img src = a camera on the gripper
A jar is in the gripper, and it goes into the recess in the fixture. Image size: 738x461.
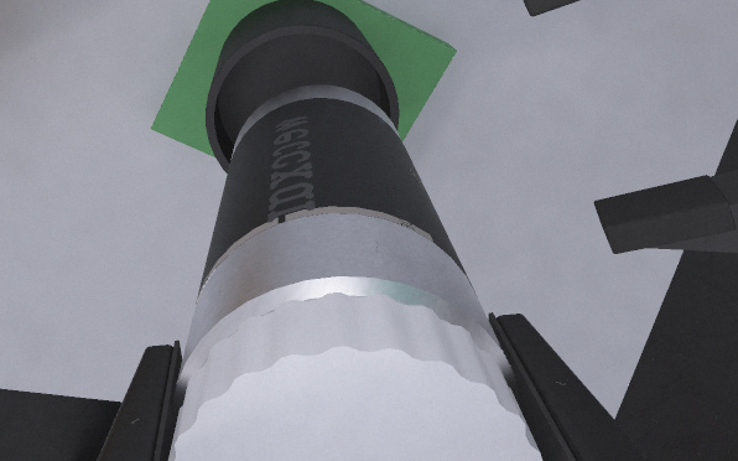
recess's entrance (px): (302, 120)
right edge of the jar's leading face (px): (397, 152)
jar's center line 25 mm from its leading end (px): (321, 198)
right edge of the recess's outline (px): (389, 104)
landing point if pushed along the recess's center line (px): (312, 137)
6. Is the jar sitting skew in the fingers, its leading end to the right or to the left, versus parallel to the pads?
right
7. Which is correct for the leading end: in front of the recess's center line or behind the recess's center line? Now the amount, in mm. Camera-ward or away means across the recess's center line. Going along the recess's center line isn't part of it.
7.7 mm behind
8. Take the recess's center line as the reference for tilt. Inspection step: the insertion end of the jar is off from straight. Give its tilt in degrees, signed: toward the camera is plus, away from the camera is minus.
-2°
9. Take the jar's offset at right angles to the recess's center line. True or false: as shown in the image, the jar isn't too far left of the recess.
True
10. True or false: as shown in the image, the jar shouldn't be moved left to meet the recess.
False
